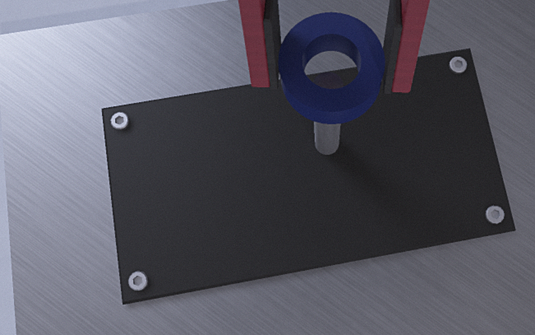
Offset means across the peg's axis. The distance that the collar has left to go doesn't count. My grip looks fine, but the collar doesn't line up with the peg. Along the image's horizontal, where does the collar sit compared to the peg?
To the right of it.
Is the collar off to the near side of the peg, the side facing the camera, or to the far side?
far
